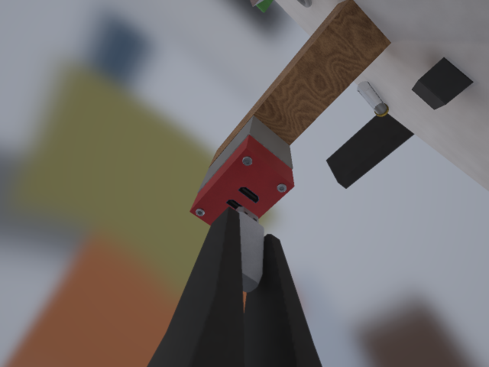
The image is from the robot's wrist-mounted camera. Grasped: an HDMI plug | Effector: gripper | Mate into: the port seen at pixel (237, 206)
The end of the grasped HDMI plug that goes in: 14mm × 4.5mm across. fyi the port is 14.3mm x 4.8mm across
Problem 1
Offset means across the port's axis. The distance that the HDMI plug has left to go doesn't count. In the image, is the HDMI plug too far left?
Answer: No
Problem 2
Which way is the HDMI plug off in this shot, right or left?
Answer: It's off to the right.
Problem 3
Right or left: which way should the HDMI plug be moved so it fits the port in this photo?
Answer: left
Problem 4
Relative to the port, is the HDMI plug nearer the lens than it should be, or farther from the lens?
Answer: Nearer
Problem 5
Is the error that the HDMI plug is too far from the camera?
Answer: No
